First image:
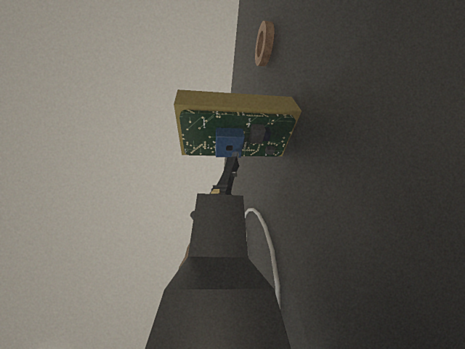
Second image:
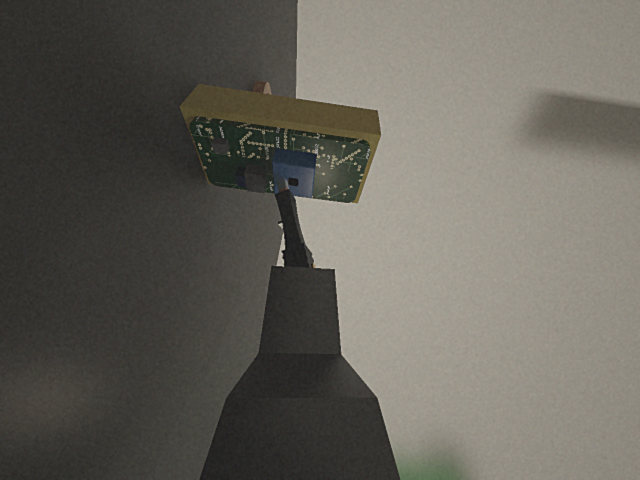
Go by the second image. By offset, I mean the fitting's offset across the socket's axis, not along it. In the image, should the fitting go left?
No
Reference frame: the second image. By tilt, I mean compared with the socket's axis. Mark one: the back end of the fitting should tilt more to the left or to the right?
left
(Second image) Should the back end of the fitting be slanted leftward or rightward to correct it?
It should be slanted leftward.
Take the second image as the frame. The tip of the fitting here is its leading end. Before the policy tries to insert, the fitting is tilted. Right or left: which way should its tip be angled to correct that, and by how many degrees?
Right, 19 degrees
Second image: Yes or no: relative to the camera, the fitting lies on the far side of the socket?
No
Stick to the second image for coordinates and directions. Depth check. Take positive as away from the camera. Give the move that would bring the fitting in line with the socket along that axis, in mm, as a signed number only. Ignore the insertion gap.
+1
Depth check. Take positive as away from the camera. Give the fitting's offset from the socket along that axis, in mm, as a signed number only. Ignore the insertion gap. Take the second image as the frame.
-1
